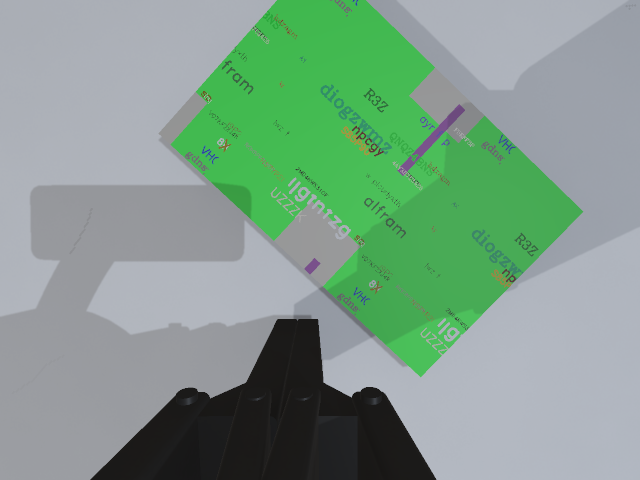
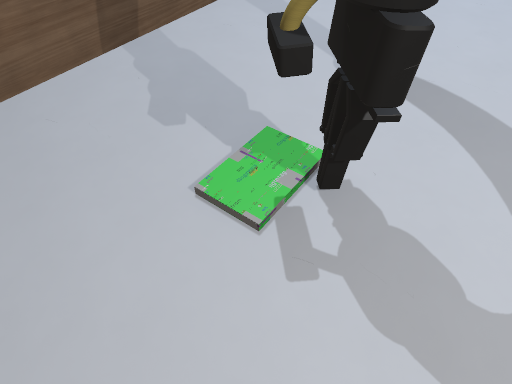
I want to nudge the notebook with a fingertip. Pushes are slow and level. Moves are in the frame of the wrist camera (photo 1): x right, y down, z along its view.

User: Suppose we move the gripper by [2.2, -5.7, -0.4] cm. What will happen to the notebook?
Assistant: It slides along with almost no turn.
